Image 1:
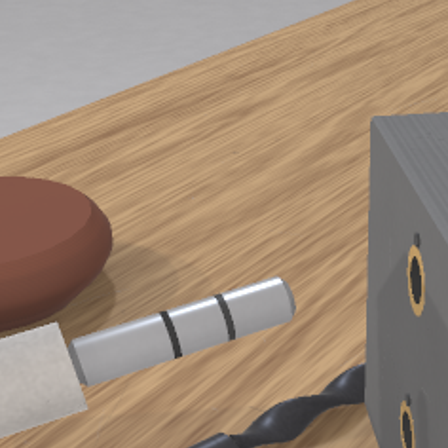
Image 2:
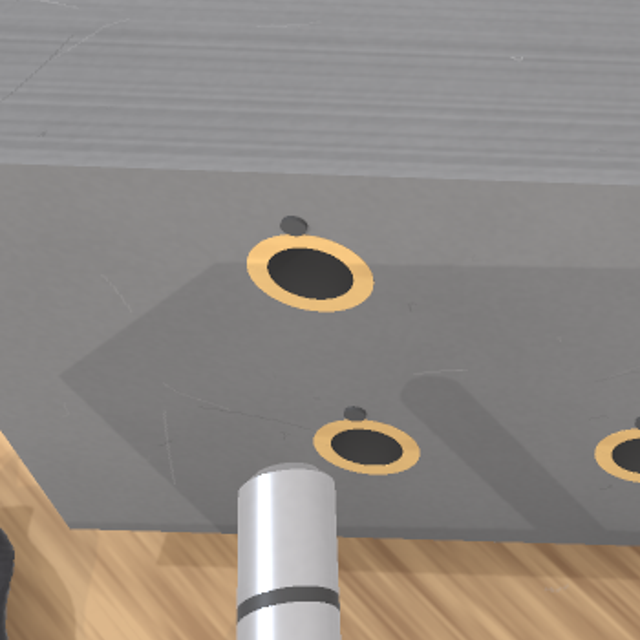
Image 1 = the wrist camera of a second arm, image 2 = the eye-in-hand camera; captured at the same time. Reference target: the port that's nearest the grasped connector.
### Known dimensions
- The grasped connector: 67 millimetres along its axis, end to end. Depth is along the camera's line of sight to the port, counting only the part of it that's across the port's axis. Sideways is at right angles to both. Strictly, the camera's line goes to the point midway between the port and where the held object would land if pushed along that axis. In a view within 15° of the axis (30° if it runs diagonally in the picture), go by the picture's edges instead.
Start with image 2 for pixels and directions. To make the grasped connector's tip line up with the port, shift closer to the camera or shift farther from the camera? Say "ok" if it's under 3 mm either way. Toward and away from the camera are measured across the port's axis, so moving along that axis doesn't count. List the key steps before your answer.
Image 2: tip at (286, 476), port at (310, 274)
Image 1: tip at (289, 296), port at (416, 280)
Let g be the gap along the axis, d the offset away from image 2's camera, and s the offset to the right in image 2
s ≈ 2.6 mm
In image 2 it looks 13.9 mm out along the axis: 0.81 g + 0.58 d - 0.01 s = 13.9
In image 1 it looks 0.8 mm across the axis (down is positive): 0.66 d + 0.75 s = 0.8
Solving: g = 18.4 mm, d = -1.7 mm
Answer: ok
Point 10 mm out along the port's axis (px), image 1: (346, 286)
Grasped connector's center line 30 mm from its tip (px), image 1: (72, 365)
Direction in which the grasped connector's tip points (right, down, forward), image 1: [0.91, -0.33, 0.24]
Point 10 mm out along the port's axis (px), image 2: (277, 379)
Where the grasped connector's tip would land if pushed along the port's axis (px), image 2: (346, 269)
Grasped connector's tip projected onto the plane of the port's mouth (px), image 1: (421, 285)

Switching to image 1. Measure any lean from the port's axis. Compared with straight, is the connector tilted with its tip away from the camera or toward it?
It's tilted with its tip away from the camera.
